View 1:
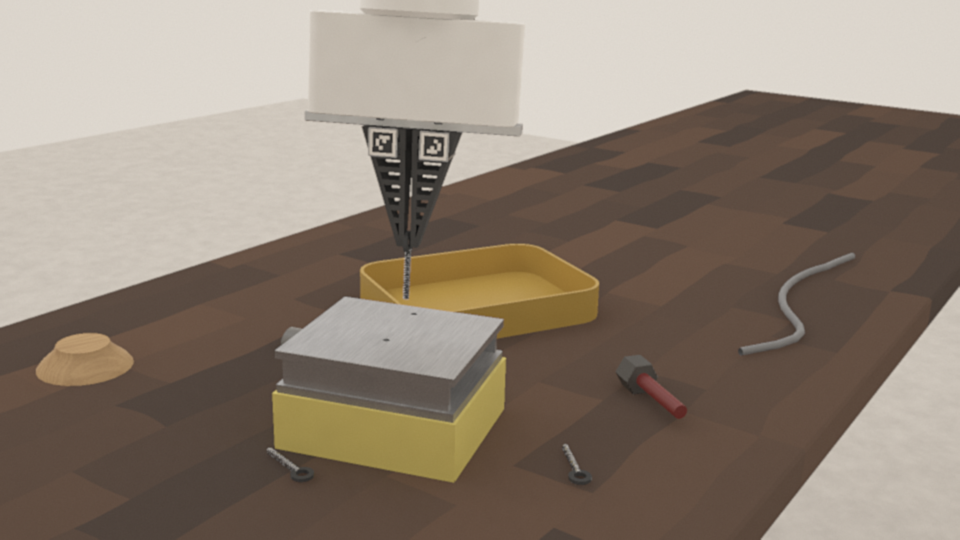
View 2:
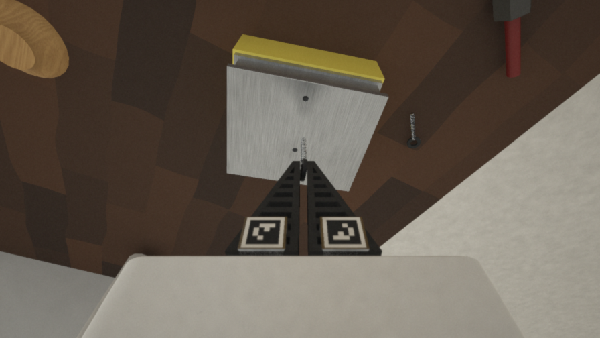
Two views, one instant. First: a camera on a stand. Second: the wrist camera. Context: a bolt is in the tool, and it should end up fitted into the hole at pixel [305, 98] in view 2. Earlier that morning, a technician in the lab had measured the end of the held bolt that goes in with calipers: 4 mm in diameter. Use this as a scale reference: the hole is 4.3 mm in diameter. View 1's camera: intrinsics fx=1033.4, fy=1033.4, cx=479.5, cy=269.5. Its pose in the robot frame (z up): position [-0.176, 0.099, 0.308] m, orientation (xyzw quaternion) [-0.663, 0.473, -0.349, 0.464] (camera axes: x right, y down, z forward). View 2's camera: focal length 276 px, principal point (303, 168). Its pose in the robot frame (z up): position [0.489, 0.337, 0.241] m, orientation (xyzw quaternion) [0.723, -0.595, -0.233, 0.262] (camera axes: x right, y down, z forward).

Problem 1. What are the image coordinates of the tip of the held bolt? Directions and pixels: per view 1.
(405, 298)
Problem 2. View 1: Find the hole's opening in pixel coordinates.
(414, 313)
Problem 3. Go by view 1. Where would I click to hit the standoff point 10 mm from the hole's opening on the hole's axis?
(414, 299)
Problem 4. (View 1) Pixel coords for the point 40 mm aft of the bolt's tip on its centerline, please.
(408, 235)
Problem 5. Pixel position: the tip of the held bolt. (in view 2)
(303, 139)
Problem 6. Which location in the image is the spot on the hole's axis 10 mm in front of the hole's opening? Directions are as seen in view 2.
(305, 105)
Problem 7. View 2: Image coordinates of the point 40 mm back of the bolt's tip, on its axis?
(303, 174)
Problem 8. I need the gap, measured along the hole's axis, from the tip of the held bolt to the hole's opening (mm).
18.4 mm
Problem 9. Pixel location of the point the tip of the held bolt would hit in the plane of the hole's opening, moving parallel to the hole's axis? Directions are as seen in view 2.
(304, 125)
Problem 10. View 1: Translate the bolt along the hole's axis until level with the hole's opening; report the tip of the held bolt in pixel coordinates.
(405, 326)
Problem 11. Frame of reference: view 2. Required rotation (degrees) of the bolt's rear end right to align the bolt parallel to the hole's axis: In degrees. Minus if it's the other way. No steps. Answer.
-1
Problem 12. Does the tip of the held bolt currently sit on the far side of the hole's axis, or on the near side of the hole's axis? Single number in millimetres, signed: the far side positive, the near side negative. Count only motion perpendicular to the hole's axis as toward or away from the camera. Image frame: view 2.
21.7
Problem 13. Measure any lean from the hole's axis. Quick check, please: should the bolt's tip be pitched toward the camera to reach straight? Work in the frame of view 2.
Yes
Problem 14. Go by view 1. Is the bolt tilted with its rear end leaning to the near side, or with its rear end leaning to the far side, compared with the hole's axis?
far side
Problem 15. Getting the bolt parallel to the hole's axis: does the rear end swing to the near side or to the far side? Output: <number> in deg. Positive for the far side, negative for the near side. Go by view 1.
-5
